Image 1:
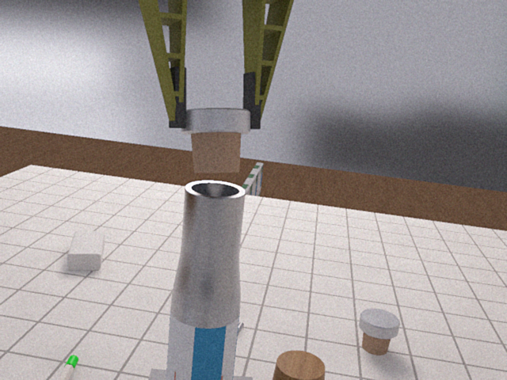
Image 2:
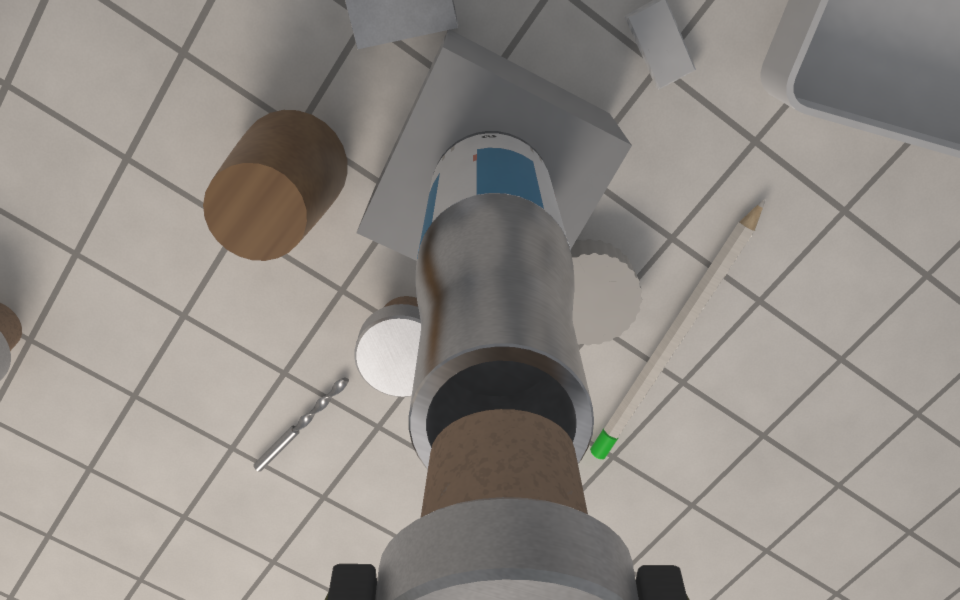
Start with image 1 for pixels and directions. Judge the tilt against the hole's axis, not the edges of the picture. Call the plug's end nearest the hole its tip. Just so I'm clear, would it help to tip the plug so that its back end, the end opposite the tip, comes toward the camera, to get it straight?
Yes
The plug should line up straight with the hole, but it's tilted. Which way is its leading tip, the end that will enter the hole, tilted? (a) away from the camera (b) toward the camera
b
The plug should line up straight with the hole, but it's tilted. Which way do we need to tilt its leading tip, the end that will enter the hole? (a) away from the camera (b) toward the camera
a
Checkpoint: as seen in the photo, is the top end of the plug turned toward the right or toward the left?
left
